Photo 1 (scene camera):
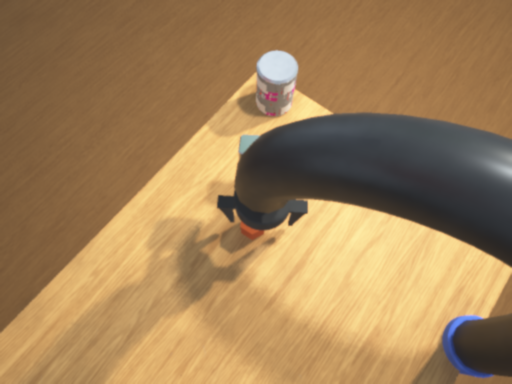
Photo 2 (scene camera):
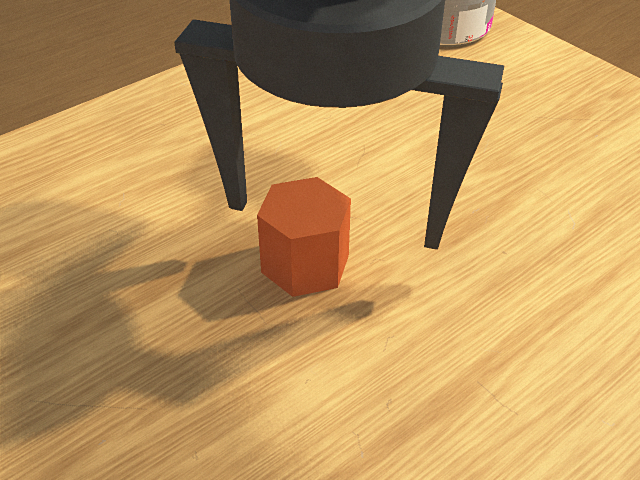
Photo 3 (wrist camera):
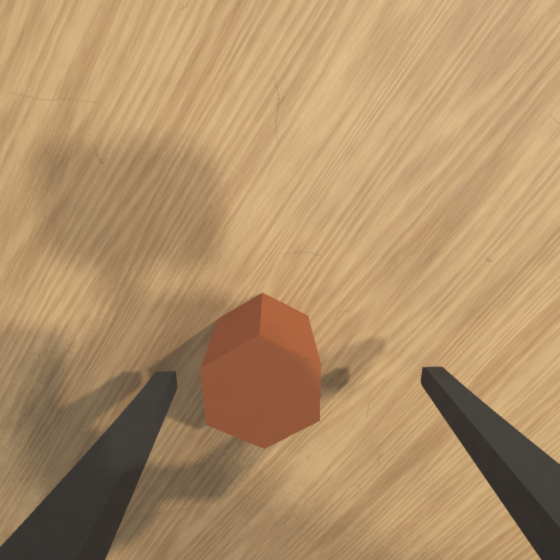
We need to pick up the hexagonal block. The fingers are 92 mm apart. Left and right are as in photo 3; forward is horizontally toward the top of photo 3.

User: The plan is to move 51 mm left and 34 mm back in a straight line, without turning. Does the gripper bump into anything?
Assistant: No
